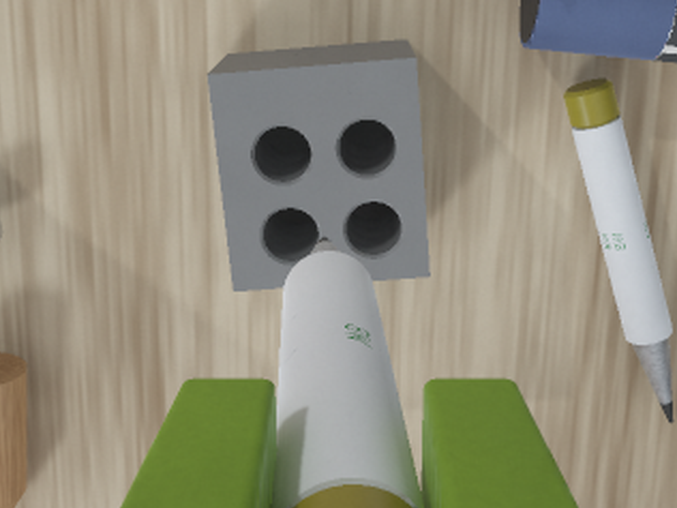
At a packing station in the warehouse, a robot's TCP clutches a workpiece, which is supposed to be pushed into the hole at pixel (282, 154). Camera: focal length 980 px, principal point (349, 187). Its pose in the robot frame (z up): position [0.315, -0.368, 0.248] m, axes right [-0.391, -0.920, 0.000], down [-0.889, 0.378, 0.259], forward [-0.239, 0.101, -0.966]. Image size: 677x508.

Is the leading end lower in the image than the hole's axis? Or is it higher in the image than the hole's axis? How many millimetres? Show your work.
Leading end at (324, 240), hole at (282, 154)
Gap along the axis ≈ 61.3 mm
Pushed straight in, it lands at (331, 154)
Its miss has a component of 0.3 px up in the image
Scale that way ≈ 4.38 px/mm
Offset = 0.3 / 4.38 = 0.1 mm
Answer: higher, 0.1 mm
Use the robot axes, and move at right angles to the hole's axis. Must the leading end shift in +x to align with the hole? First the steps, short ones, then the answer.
Move right ≈ -10.8 mm, along [-0.39, -0.92, 0.00]
Move down in the image ≈ 0.1 mm, along [-0.92, 0.39, 0.00]
x: -10.8 × -0.39 + 0.1 × -0.92 = 4.1 mm
Answer: yes
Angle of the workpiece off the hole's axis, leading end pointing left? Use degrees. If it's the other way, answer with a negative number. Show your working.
Leading end at (324, 240)
50 mm back along its center line: (334, 360)
If it were straight, that would be at (313, 378)
The difference has a component of 21.3 px right
At about 8.89 px/mm, that's 21.3 / 8.89 = 2.4 mm
Its rear end leans asin(2.4 / 50) = 3° that way, so its leading end points left
Answer: 3
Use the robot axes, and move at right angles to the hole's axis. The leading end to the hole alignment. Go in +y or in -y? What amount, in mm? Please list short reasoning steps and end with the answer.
Move right ≈ -10.8 mm, along [-0.39, -0.92, 0.00]
Move down in the image ≈ 0.1 mm, along [-0.92, 0.39, 0.00]
y: -10.8 × -0.92 + 0.1 × 0.39 = 10.0 mm
Answer: +y, 10.0 mm
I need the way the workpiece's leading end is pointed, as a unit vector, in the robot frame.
[-0.02, 0.06, -1.00]
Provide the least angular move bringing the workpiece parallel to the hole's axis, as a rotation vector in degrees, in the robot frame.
[-4, -1, 0]
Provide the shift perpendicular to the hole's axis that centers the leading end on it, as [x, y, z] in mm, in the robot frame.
[4.1, 9.9, 0.0]
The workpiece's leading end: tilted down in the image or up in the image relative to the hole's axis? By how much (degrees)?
down, 3 degrees
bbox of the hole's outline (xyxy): [254, 127, 311, 182]
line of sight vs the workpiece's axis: 16 degrees
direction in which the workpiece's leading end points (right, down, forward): [-0.05, -0.22, 0.98]
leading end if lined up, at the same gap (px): (257, 240)
